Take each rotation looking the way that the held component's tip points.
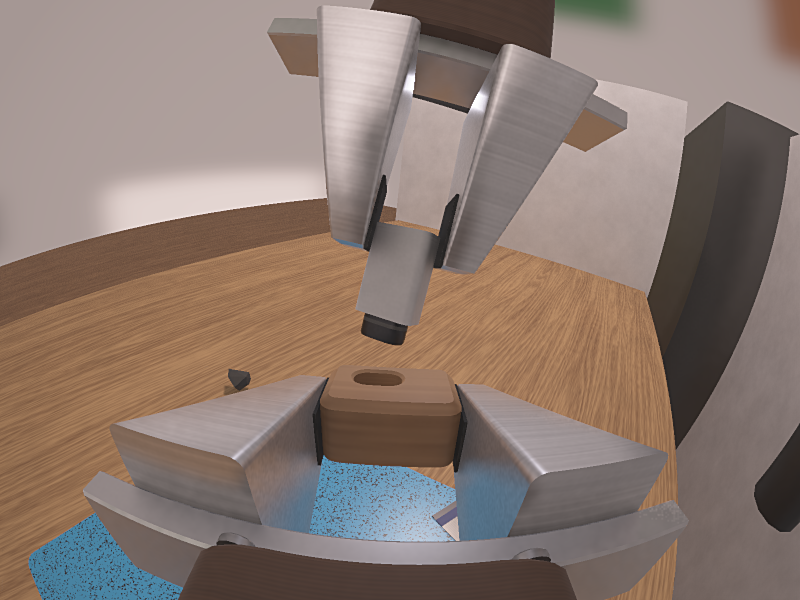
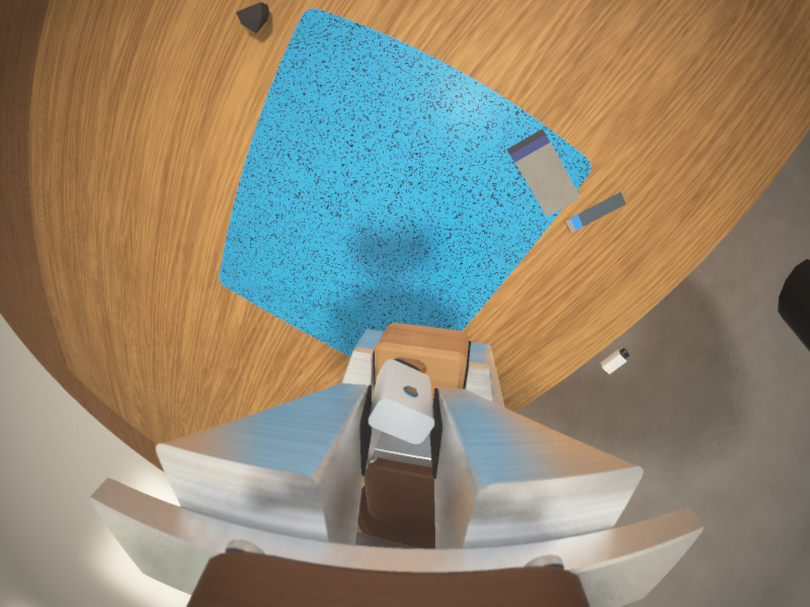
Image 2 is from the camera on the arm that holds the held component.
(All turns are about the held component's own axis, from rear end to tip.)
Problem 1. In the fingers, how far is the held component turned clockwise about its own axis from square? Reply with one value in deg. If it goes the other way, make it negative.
24
